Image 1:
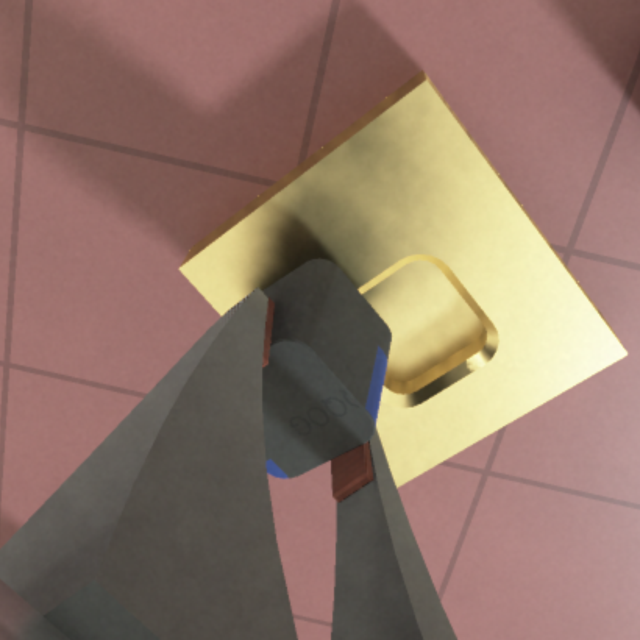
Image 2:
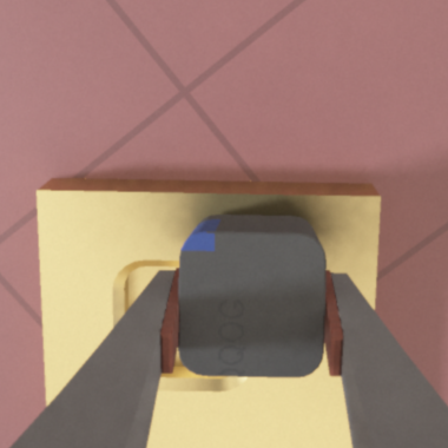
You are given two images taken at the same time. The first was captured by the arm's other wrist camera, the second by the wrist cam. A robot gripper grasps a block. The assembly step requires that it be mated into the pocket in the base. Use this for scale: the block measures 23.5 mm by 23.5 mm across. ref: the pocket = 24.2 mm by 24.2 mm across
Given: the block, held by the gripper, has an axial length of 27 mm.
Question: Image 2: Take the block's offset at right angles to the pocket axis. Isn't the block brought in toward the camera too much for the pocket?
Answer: Yes
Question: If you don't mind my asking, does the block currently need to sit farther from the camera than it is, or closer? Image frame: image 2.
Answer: farther
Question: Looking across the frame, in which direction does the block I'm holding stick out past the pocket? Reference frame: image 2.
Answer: To the right.
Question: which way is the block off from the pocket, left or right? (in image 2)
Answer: right
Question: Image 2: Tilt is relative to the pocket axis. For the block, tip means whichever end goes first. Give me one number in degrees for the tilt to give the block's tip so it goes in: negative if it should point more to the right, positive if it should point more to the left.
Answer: +1.7°
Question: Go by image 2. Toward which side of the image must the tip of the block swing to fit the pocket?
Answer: Left
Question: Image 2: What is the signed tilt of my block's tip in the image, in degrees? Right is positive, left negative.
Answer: 1.7°
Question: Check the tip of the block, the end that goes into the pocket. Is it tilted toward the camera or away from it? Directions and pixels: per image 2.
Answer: Away from it
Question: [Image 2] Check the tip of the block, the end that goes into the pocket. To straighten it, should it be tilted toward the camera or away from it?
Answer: Toward the camera
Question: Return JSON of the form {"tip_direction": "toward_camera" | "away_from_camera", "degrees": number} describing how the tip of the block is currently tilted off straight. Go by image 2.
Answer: {"tip_direction": "away_from_camera", "degrees": 8.8}
